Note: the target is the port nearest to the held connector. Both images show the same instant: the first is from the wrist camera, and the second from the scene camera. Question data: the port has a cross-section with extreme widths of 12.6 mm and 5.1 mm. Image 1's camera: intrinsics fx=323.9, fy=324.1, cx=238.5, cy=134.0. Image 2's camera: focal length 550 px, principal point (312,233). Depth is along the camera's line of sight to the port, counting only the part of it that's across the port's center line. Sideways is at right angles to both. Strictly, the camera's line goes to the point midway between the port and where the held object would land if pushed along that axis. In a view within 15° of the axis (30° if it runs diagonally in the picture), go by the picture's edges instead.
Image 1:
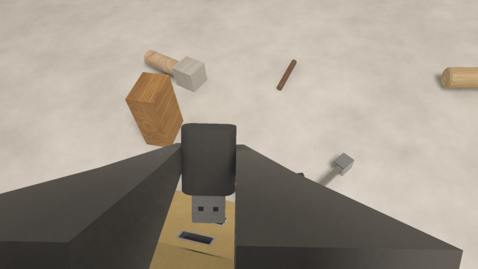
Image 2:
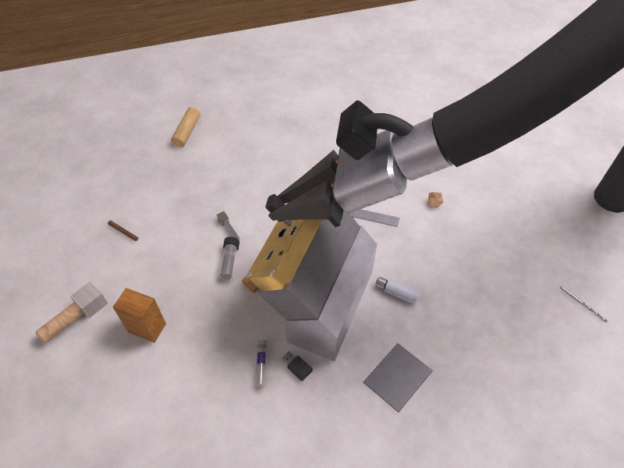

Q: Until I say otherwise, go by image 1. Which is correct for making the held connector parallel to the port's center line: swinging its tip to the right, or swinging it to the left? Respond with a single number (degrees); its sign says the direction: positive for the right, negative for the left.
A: -5
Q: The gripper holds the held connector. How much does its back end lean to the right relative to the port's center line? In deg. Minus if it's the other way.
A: -5
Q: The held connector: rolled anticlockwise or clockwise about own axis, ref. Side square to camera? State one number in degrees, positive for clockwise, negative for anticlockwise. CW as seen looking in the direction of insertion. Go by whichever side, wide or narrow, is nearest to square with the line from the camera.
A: 5
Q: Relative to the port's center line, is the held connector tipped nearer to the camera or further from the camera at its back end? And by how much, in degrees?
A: 3° nearer
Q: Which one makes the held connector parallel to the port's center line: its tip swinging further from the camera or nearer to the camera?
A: nearer
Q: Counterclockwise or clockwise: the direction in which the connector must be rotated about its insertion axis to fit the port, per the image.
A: clockwise
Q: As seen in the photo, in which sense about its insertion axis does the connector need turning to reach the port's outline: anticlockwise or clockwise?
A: clockwise
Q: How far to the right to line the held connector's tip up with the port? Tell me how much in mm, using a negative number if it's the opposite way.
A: -4.2
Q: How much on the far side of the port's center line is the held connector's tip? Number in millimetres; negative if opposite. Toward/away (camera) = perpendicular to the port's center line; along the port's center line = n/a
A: -1.9
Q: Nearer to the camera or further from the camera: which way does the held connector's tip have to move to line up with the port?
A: further
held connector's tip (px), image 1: (208,220)
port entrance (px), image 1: (196,237)
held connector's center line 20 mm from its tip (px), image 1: (209,169)
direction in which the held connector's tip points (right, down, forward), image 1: [-0.03, 0.97, 0.25]
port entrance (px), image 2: (293,230)
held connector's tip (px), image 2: (290,222)
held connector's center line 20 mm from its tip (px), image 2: (279,210)
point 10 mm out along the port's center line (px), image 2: (287,224)
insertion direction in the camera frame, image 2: [0.60, 0.65, 0.47]
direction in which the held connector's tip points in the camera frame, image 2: [0.57, 0.61, 0.55]
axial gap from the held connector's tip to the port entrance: 8.4 mm
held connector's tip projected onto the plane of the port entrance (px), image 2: (295,227)
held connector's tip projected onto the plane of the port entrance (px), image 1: (206,241)
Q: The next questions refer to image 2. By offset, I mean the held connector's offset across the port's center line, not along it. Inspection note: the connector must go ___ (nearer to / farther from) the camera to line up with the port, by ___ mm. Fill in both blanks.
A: Nearer to, 2.3 mm
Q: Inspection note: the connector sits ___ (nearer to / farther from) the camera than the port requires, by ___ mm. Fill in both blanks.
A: Farther from, 2.3 mm
